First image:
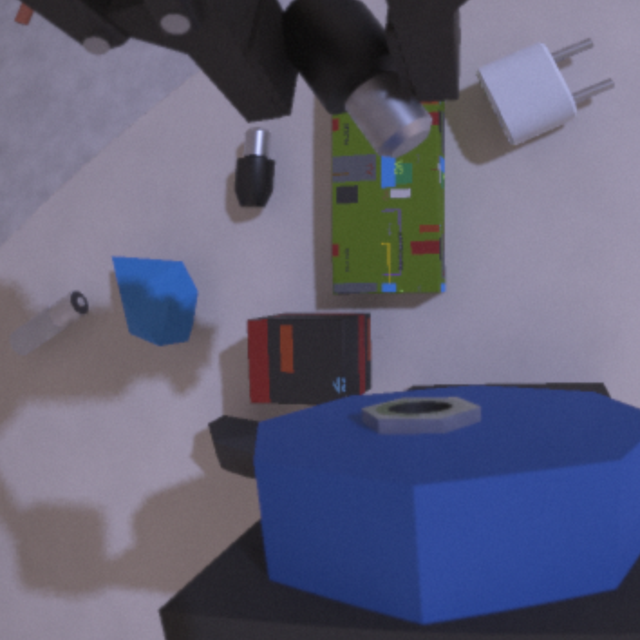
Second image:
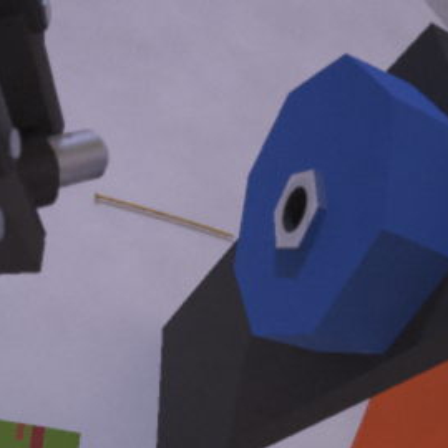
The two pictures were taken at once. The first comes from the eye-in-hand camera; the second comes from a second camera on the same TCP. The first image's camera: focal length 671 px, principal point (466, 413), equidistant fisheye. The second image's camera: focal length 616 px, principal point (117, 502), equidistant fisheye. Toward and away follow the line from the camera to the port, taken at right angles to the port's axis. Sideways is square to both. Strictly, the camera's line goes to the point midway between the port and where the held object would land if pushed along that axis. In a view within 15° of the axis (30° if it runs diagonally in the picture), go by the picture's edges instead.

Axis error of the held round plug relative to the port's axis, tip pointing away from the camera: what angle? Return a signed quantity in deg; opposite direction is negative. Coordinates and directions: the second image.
+24
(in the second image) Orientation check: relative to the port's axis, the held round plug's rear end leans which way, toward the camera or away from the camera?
toward
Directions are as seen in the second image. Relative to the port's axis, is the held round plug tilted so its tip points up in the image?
yes
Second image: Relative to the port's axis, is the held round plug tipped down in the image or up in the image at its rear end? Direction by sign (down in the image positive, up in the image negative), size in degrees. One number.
+23
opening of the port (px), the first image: (420, 407)
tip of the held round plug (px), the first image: (410, 143)
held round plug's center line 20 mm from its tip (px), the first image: (348, 60)
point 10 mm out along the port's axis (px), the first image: (417, 352)
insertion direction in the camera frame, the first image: [0.04, 0.98, 0.20]
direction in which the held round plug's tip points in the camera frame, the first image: [0.57, 0.81, 0.12]
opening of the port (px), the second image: (294, 209)
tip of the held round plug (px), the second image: (98, 152)
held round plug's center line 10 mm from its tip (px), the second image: (56, 162)
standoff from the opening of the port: 46.8 mm
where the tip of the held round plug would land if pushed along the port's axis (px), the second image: (296, 206)
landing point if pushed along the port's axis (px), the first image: (421, 408)
